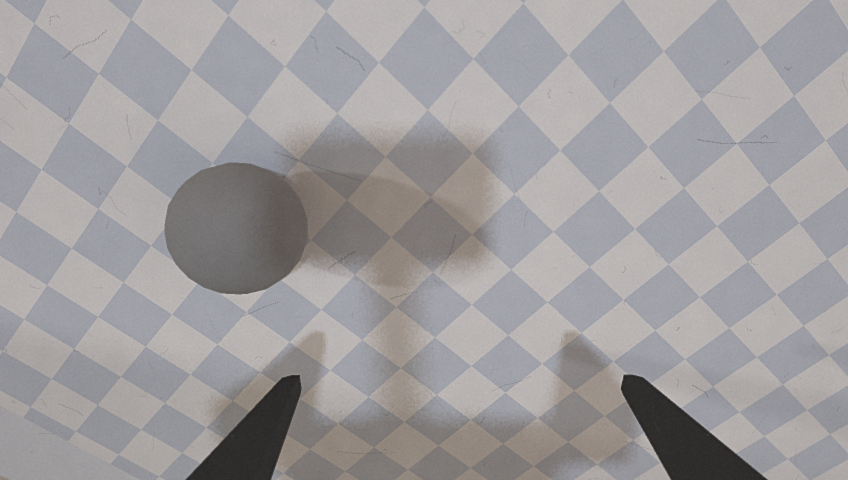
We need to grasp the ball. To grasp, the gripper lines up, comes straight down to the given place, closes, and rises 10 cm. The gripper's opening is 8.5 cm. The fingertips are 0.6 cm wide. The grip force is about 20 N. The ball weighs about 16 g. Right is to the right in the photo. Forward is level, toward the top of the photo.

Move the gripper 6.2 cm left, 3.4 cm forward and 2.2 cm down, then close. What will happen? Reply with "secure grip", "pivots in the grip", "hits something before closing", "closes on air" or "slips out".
secure grip

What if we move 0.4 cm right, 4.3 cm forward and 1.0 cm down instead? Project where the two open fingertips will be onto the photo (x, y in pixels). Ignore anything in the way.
(308, 217) and (651, 217)

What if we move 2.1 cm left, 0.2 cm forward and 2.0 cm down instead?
(247, 332) and (525, 332)
